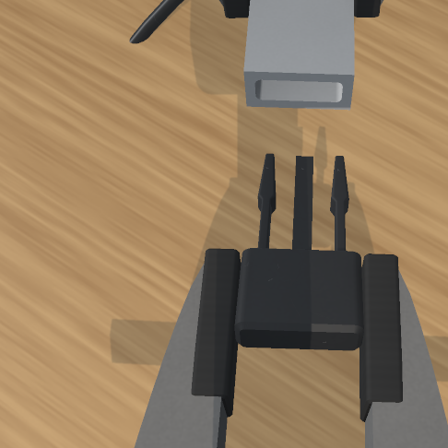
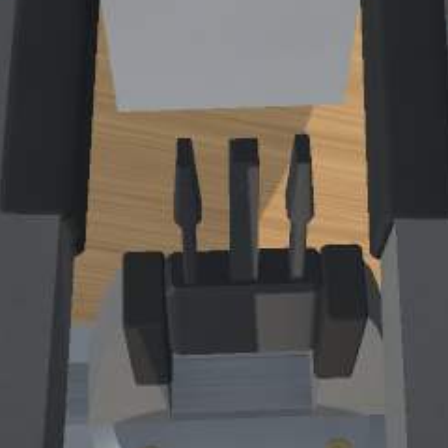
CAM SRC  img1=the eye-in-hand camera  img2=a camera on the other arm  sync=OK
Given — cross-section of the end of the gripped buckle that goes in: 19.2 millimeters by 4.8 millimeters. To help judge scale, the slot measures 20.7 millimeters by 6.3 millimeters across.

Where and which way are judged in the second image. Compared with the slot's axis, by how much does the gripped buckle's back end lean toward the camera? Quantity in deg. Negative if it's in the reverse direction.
10
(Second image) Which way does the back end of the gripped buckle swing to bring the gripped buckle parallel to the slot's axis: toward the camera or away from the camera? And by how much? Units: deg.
away, 10 degrees
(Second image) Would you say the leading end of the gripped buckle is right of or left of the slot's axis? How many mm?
right, 2.0 mm
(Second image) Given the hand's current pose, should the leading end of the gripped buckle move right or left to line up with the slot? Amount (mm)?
left, 2.0 mm
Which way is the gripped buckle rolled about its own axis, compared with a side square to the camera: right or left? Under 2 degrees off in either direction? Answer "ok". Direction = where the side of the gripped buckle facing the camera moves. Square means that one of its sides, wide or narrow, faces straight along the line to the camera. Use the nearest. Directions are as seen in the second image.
right
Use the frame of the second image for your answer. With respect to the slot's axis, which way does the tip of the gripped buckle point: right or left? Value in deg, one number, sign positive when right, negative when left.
-1
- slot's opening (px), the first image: (298, 91)
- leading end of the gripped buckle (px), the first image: (304, 163)
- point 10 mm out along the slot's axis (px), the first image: (297, 123)
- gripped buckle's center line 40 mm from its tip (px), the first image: (300, 305)
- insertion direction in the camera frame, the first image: [0.03, -0.91, 0.42]
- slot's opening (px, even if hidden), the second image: (228, 65)
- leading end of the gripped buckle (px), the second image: (243, 150)
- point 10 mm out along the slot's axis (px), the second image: (228, 107)
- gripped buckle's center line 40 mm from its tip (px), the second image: (243, 308)
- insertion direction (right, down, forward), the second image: [0.00, -0.50, -0.86]
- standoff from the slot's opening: 21.5 mm
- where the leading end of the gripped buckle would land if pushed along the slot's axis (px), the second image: (245, 67)
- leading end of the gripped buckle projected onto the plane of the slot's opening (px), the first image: (307, 90)
